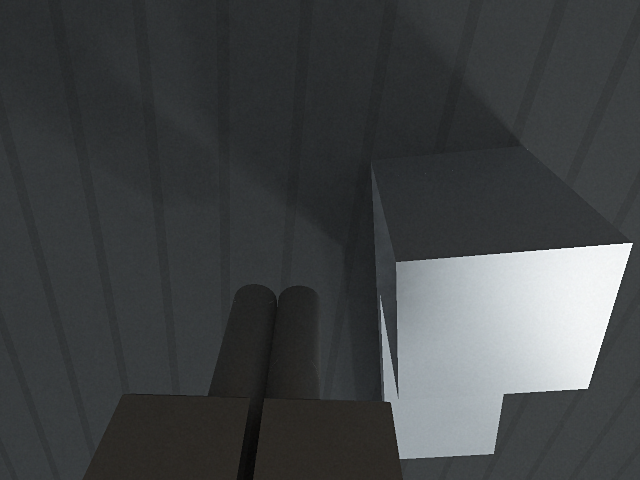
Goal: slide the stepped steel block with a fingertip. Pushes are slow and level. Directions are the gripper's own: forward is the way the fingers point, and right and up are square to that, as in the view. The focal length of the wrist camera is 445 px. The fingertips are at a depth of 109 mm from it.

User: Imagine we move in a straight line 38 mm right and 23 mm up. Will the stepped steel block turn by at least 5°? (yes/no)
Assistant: yes

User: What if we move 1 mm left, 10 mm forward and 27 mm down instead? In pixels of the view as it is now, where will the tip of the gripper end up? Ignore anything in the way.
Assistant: (279, 357)

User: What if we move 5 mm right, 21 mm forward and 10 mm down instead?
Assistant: (302, 288)

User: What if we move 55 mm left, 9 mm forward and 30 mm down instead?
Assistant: (97, 361)
